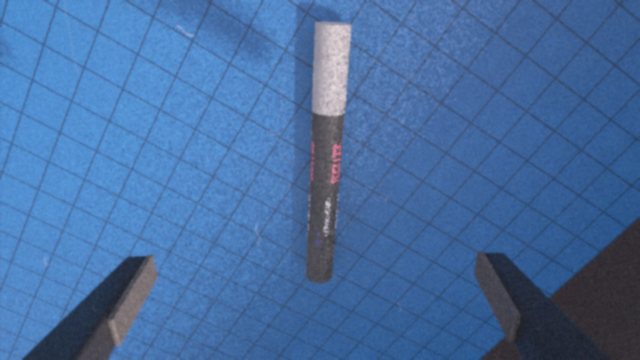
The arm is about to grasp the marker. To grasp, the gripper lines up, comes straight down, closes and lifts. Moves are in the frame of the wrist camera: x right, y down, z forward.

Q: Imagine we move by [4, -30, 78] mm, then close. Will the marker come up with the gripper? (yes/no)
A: no

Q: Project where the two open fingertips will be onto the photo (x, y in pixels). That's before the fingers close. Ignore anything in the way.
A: [223, 174] and [424, 171]

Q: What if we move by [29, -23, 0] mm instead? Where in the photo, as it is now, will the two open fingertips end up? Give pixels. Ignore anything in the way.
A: [246, 193] and [566, 189]

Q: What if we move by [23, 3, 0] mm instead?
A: [228, 273] and [548, 270]
